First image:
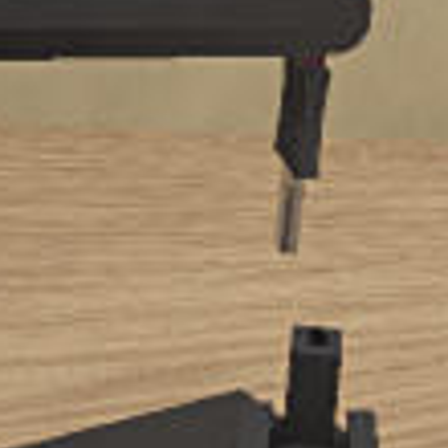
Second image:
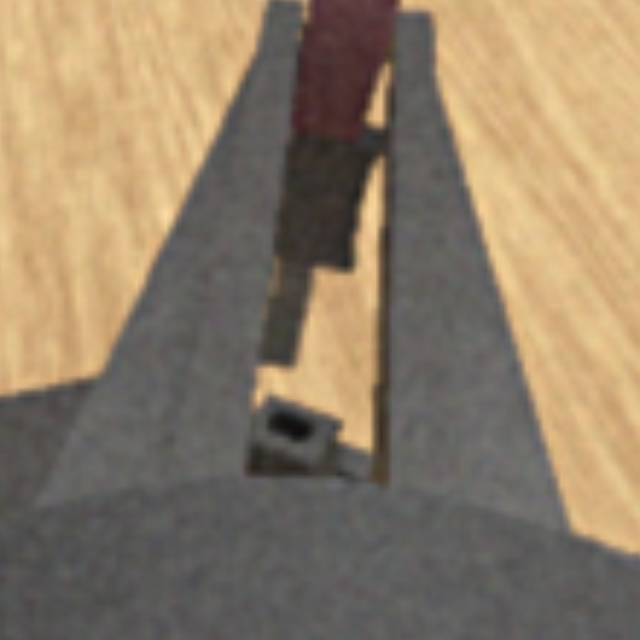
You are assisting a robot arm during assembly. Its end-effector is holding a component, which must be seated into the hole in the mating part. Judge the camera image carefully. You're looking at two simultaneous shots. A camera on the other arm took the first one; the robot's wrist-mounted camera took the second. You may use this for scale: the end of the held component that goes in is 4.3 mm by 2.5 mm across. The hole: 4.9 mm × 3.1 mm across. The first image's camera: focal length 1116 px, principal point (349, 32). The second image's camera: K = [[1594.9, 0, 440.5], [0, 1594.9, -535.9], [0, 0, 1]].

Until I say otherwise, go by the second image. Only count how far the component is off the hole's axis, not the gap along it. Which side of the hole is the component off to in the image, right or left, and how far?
Left, 2 mm
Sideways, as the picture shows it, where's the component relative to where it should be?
Too far left
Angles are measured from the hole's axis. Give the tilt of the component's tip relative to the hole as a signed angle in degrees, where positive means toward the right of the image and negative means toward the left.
-7.2°
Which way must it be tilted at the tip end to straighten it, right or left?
right
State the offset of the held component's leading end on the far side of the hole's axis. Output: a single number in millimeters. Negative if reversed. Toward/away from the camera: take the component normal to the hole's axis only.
-5
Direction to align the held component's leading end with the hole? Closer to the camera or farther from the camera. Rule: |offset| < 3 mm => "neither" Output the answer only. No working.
Farther
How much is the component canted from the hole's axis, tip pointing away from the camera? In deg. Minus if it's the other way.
1.5
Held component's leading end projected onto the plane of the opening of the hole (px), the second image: (269, 464)
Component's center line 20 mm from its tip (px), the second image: (316, 172)
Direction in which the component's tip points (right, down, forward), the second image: [-0.20, 0.95, 0.22]
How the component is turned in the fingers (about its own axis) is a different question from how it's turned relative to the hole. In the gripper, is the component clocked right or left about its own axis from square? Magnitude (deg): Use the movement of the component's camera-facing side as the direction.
Can't tell exactly from this view: somewhere between 24.0° left and 8.0° right. I'd look again from closer, or from another side.
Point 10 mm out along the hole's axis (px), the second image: (297, 336)
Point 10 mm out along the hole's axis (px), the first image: (323, 263)
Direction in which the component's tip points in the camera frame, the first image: [-0.12, 0.96, 0.26]
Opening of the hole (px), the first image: (316, 338)
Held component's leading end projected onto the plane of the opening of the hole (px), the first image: (277, 335)
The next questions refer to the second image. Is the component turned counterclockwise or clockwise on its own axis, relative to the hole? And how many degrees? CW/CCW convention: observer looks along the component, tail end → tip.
Can't tell exactly from this view: probably between 2.0° counterclockwise and 33.0° counterclockwise. I'd look again from closer, or from another side.
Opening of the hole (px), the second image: (291, 426)
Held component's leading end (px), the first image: (285, 247)
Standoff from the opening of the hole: 12 mm
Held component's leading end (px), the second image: (276, 358)
